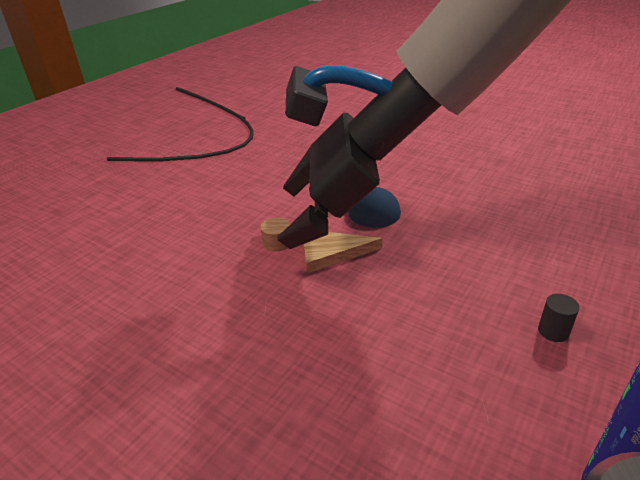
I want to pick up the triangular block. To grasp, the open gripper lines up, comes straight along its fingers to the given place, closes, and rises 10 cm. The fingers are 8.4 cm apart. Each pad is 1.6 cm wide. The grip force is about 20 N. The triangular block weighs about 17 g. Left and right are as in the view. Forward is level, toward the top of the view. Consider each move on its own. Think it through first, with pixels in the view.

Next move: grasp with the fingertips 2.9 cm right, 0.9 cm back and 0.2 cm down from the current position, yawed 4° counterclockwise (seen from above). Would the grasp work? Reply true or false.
Open fingertips: [313, 197] and [320, 247]
Their height above the table: 3.7 cm
Way in: clear.
Between the pads: nothing. They close 2.7 cm short of it.
Answer: false

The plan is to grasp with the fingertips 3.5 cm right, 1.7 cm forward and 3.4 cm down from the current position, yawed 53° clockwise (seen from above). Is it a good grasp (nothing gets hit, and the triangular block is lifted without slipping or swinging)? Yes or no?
Open fingertips: [289, 248] and [354, 218]
Their height above the table: 0.5 cm
Way in: a finger hits the dome at [366, 215].
Answer: No

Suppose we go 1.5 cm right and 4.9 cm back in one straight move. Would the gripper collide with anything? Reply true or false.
Path of the gripper's tip: [286, 215] to [300, 245]
Height above the table: 3.9 cm to 3.9 cm
Nothing is in the way.
Answer: false
